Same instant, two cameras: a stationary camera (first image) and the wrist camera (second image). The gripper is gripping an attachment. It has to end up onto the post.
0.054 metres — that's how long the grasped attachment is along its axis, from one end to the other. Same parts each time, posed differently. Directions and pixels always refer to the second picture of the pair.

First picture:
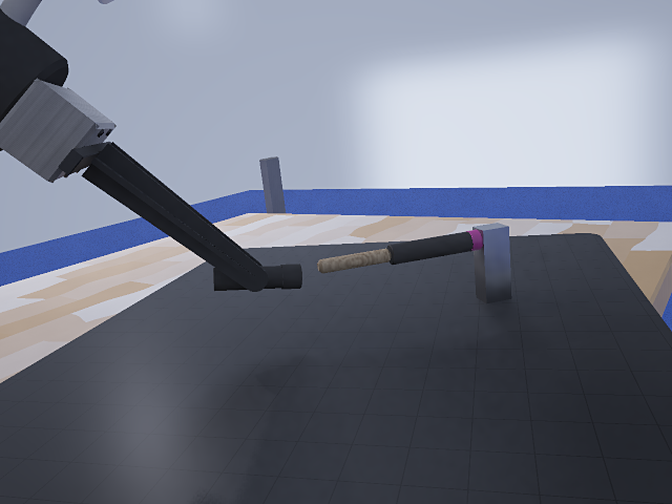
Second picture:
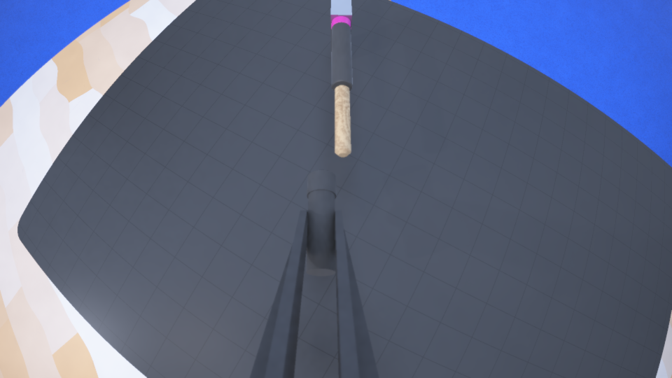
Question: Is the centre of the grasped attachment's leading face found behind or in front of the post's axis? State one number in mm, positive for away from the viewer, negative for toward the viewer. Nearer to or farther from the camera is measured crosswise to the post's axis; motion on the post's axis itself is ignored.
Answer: +7.1
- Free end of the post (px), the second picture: (343, 155)
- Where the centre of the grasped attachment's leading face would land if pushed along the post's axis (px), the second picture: (322, 160)

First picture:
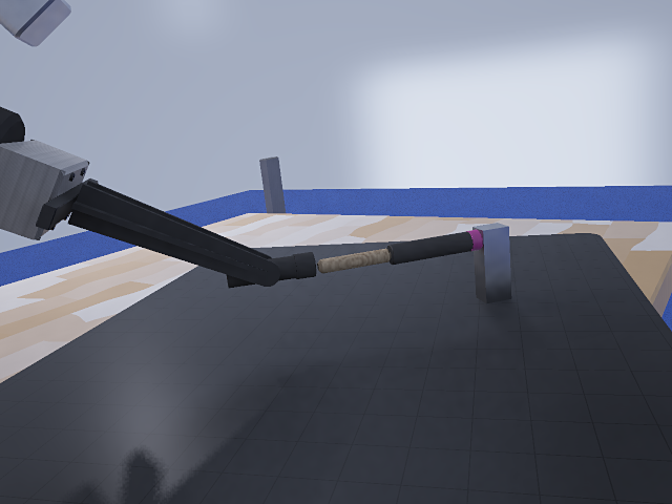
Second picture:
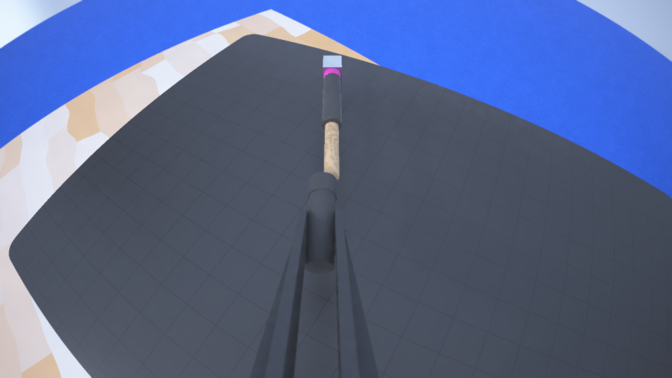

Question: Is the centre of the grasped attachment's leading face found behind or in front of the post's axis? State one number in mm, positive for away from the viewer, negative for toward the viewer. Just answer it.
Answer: -1.0
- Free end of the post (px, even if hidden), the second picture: (331, 179)
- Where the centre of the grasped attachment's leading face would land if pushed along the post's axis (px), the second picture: (323, 178)
